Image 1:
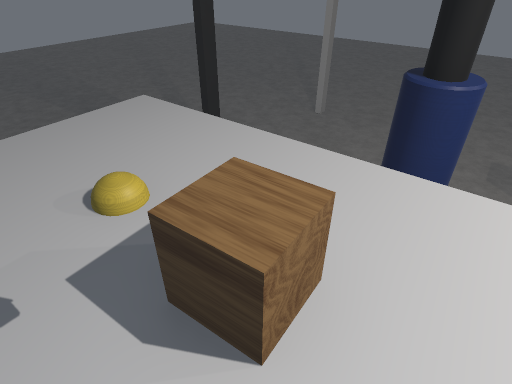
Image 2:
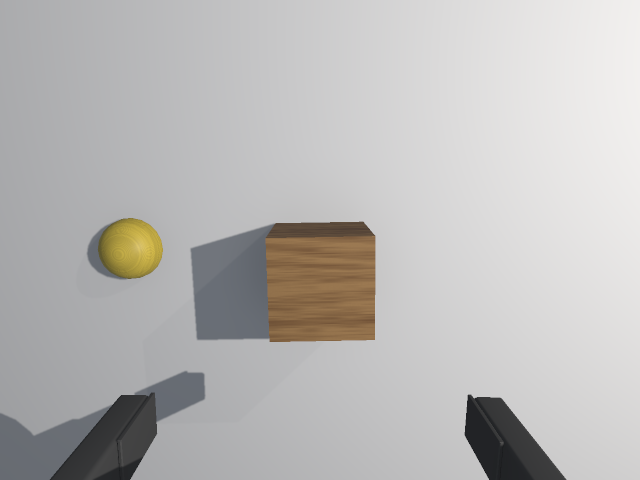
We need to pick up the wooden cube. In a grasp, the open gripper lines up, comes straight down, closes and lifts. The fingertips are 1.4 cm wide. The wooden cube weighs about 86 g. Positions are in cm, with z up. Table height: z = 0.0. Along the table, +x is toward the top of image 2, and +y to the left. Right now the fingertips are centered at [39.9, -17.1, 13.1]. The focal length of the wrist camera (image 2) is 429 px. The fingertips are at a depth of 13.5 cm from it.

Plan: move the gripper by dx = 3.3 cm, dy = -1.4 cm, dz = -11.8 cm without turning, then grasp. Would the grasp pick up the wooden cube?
Yes.
